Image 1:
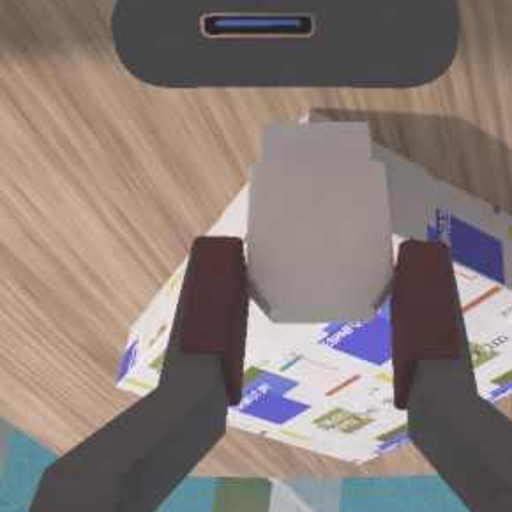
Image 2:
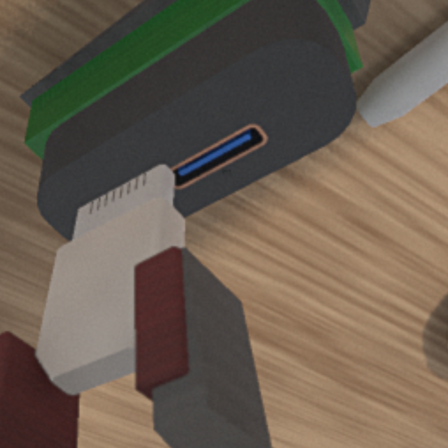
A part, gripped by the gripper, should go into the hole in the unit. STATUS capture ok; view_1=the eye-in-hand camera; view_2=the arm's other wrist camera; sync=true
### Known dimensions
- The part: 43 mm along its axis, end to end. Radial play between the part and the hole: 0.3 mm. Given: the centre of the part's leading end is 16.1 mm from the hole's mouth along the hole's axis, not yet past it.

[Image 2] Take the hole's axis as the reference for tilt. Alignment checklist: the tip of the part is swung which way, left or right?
right

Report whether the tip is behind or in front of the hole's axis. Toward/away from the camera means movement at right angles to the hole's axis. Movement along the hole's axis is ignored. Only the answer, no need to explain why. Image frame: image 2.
In front

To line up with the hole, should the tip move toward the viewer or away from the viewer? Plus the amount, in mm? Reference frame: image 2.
Away, 4.9 mm
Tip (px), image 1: (315, 128)
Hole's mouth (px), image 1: (257, 24)
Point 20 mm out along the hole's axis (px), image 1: (250, 86)
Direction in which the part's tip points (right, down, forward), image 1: [-0.03, -0.83, 0.56]
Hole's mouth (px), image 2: (214, 158)
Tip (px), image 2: (125, 193)
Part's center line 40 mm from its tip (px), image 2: (102, 357)
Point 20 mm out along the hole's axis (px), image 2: (217, 224)
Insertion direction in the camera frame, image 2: [0.05, -0.77, 0.64]
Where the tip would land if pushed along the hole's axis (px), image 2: (128, 141)
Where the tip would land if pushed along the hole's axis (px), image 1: (315, 78)
